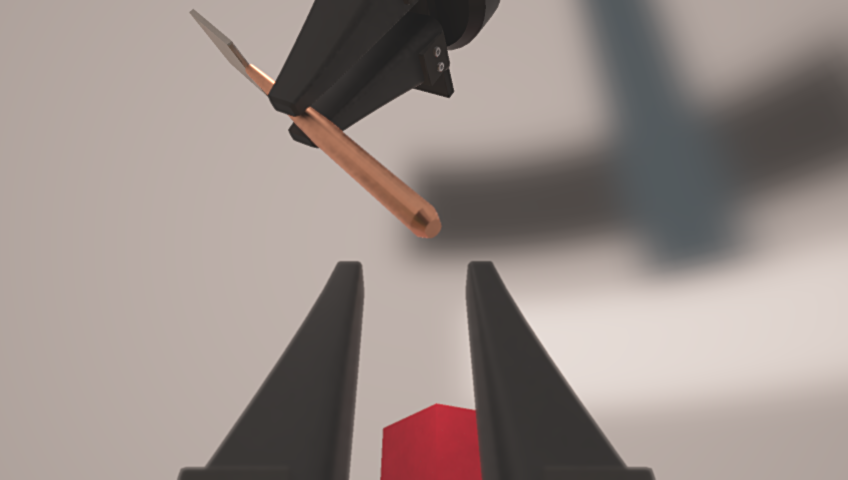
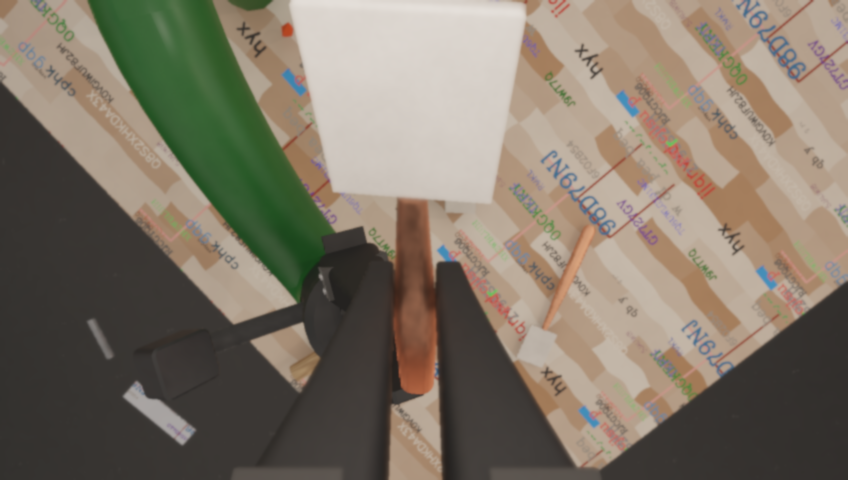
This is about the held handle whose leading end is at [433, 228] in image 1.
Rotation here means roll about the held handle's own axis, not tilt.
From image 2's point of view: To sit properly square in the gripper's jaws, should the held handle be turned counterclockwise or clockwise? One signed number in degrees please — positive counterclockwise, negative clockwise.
6
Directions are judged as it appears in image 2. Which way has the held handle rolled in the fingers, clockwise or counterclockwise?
clockwise
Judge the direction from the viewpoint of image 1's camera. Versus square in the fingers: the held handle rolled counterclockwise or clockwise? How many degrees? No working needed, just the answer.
counterclockwise, 6°
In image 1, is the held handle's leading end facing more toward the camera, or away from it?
toward
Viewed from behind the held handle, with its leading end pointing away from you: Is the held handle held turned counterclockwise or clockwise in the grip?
clockwise
